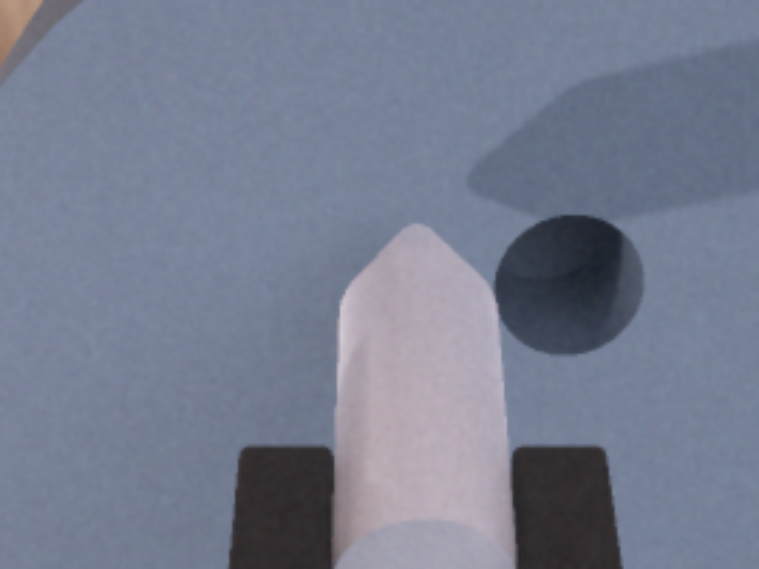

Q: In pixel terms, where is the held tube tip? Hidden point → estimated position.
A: (416, 240)
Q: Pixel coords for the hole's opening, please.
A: (569, 286)
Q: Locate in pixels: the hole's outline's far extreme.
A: (585, 352)
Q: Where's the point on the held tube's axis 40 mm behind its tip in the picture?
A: (422, 498)
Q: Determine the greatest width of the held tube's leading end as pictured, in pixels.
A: 37 px
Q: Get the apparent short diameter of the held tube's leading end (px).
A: 32 px
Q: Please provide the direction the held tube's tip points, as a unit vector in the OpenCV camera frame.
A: [0.00, -0.66, 0.75]
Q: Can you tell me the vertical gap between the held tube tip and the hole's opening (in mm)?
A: 8.8 mm
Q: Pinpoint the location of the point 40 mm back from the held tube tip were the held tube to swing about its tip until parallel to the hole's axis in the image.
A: (444, 410)
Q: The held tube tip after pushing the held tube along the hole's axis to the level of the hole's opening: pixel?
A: (411, 210)
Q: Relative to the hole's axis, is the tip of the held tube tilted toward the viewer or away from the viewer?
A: Toward
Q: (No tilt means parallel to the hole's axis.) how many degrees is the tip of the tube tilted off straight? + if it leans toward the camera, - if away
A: +12°
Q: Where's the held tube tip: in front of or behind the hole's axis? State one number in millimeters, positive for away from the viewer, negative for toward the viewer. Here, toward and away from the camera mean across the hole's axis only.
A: -13.1
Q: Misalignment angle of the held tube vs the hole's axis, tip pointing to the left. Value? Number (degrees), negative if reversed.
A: -6
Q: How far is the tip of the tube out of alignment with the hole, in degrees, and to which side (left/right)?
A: 6 degrees, right
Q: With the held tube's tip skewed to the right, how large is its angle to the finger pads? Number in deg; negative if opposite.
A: 0
